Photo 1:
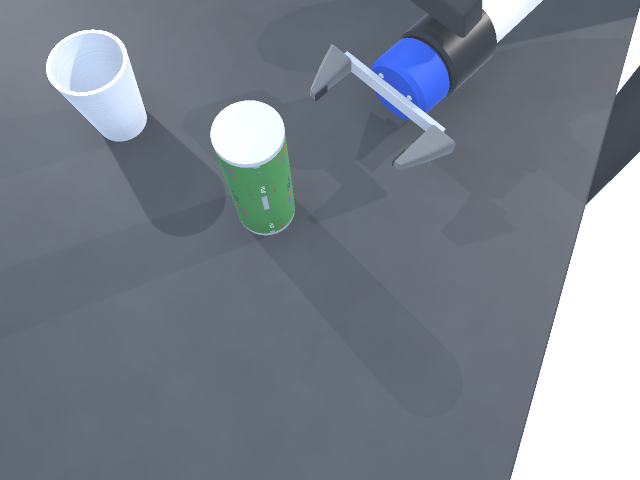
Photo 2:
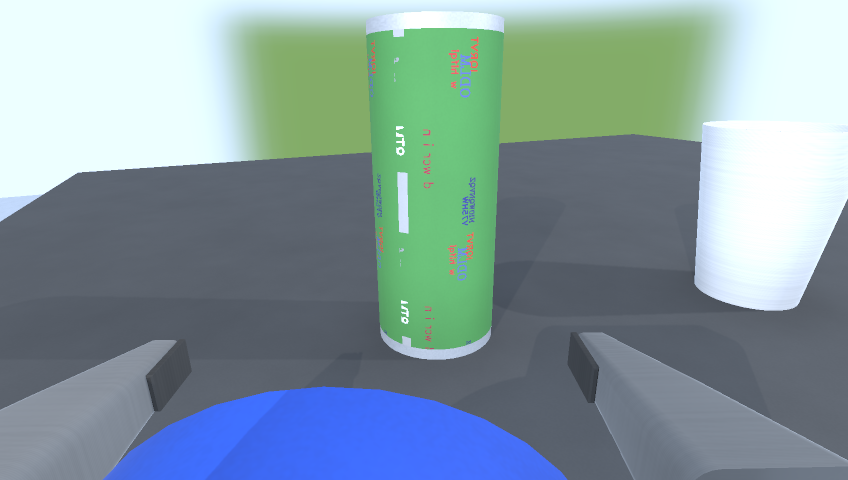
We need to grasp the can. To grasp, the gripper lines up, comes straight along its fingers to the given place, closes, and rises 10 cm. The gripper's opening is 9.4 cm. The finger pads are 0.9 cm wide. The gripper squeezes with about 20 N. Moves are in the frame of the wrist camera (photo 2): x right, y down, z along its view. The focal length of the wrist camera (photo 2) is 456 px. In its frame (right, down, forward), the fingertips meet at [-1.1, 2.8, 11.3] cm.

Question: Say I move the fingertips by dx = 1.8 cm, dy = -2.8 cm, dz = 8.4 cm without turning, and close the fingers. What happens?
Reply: It's held firmly, and lifts cleanly.
